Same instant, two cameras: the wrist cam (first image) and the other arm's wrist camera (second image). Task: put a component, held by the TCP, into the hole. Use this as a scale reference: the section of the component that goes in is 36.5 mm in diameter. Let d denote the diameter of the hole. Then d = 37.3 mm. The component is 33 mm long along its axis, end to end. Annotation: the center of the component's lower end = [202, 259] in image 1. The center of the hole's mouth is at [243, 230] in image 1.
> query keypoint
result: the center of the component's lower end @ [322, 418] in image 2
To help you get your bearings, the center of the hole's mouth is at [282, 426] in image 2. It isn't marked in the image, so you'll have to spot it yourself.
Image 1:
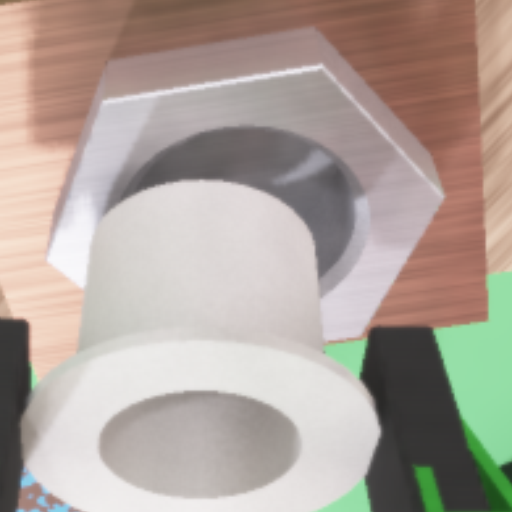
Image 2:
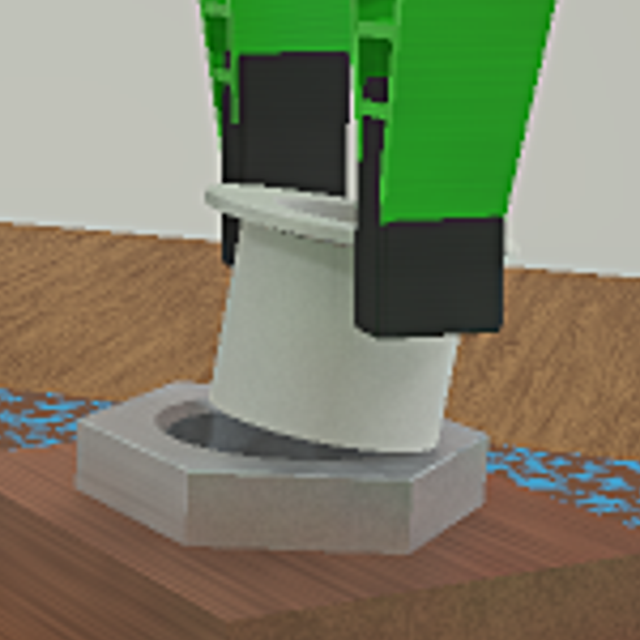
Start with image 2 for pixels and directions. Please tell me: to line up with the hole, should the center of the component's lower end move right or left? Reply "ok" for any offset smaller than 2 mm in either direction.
Left
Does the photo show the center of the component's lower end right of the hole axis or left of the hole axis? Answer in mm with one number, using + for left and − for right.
-6.2
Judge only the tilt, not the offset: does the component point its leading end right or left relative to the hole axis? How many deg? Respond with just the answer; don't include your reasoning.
Left, 8°
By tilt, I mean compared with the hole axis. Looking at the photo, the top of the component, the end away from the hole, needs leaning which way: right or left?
left
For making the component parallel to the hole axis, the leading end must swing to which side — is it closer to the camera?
No
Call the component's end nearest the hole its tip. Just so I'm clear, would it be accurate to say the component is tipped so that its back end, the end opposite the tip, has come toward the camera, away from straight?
No
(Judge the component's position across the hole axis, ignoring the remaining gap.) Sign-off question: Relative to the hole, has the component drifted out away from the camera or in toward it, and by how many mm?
In toward the camera, 4.4 mm
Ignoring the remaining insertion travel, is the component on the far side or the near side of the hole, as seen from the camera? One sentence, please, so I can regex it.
It is on the near side.
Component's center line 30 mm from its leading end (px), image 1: [200, 429]
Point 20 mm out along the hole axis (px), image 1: [249, 322]
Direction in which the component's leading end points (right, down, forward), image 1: [-0.02, -0.64, 0.77]
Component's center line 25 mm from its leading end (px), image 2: [352, 264]
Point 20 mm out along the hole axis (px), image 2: [289, 303]
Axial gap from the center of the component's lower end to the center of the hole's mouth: 2.7 mm
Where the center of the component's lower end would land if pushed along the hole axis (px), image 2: [321, 435]
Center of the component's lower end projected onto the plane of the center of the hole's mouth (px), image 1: [202, 247]
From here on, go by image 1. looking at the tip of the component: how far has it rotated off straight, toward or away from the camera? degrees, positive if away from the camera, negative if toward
-8°
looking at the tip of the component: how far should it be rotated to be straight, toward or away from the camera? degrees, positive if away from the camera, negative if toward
+8°
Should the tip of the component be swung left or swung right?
It should be swung left.
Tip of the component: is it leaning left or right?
Right.
